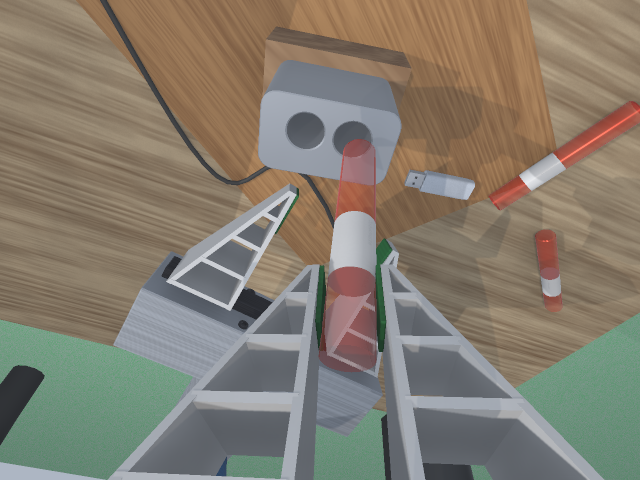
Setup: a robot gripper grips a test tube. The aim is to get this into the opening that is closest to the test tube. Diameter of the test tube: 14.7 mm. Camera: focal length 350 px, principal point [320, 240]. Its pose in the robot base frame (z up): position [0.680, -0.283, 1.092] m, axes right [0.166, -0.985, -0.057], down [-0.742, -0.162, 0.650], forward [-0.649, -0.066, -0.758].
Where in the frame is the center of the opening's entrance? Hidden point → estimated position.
[352, 140]

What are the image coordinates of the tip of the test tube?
[359, 152]

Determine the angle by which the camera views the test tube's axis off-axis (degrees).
31.0

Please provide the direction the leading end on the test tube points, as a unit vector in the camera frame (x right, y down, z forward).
[0.11, -0.70, 0.70]

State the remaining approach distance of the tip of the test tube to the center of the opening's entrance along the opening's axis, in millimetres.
7.1 mm

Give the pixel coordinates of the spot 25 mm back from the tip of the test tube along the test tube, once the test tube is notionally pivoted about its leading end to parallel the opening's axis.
[361, 181]

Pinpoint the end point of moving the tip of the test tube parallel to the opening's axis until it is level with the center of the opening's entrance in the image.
[358, 145]

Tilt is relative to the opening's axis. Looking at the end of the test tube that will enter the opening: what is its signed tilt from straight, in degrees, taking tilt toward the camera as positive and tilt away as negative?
4.1°

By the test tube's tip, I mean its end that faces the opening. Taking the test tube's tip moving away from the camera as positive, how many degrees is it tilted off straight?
-4.1°

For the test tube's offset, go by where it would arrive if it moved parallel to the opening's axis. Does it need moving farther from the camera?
No.

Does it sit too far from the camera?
Yes.

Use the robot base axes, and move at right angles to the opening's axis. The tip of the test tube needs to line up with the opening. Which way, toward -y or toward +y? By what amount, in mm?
3.5 mm +y

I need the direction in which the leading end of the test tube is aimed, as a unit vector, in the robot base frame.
[0.09, -0.04, -1.00]

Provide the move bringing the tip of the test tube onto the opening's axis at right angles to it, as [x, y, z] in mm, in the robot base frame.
[1.9, 3.5, 0.0]

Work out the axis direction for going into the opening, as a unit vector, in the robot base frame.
[0.00, 0.00, -1.00]

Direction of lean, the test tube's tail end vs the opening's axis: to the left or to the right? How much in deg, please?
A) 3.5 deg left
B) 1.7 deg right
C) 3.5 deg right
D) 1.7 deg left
A

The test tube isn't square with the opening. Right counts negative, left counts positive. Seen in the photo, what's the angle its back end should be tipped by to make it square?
-3.5°
